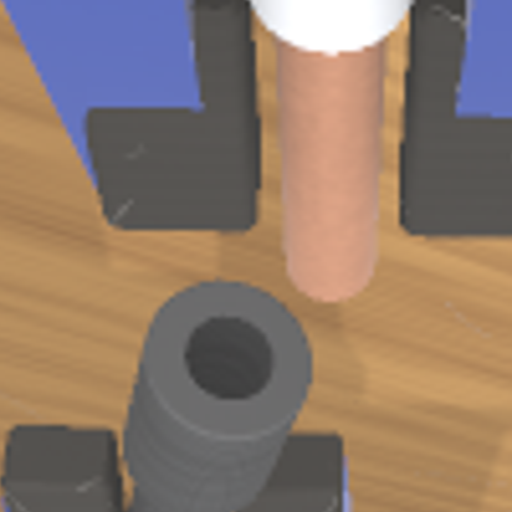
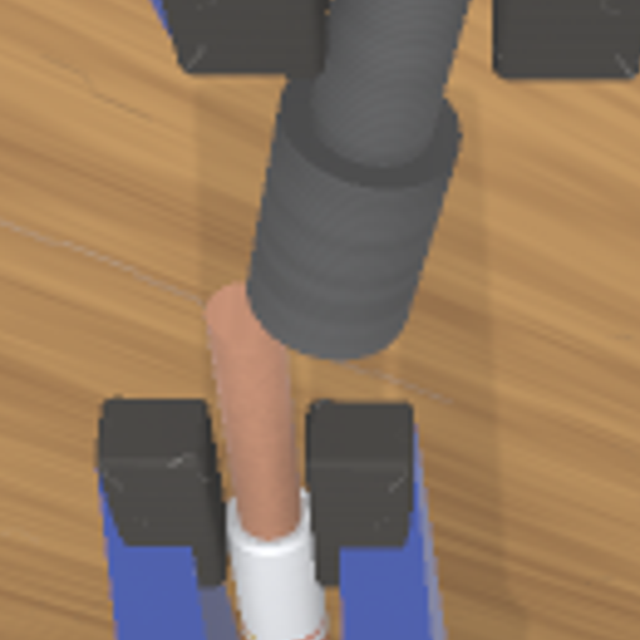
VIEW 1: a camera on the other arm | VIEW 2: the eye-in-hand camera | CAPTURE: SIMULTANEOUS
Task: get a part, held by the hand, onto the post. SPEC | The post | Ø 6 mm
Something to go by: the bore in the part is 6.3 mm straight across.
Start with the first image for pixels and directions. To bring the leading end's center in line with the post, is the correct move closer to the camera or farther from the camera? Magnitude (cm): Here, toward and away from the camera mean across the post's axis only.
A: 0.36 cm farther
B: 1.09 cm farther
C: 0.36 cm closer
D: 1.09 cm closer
A
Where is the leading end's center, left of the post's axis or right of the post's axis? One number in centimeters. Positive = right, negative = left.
-0.73
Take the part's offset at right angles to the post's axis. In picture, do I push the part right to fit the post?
Yes
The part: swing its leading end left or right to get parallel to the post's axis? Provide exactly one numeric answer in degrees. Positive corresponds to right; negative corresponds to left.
-12
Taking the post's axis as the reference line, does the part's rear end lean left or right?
left
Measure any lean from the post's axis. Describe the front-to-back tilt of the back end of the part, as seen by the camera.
Leaning away from the camera
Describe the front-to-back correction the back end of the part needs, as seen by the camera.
Leaning toward the camera
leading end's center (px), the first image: (229, 358)
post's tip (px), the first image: (330, 260)
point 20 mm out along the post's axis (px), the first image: (330, 387)
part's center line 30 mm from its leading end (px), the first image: (178, 501)
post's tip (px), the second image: (243, 311)
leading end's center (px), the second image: (327, 298)
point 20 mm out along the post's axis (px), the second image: (217, 115)
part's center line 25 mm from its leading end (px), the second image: (394, 25)
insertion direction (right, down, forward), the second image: [-0.02, 0.51, 0.86]
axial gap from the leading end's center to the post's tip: 0.64 cm
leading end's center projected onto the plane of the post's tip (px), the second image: (331, 354)
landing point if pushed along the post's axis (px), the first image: (224, 315)
